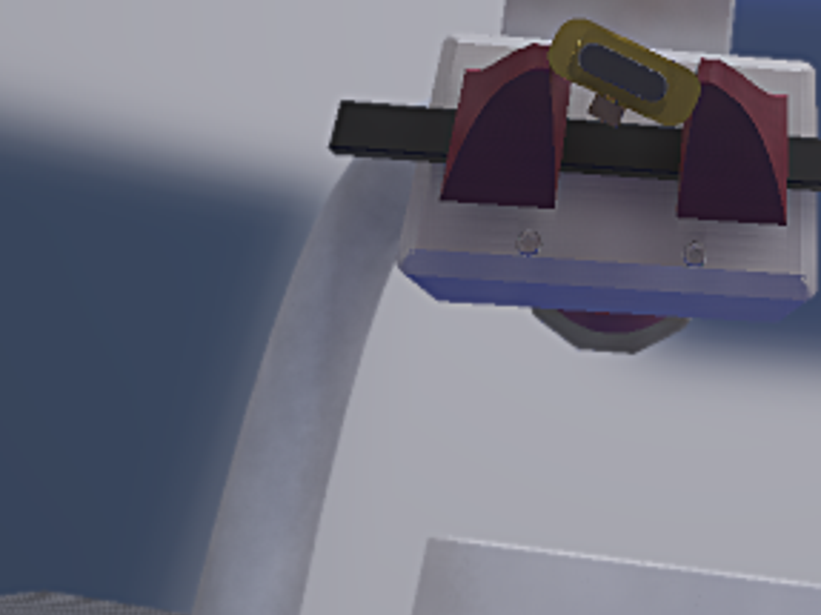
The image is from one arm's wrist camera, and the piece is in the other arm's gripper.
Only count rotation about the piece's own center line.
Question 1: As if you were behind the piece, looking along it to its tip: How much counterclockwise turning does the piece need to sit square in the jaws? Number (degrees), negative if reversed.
-21

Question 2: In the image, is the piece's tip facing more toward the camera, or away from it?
toward
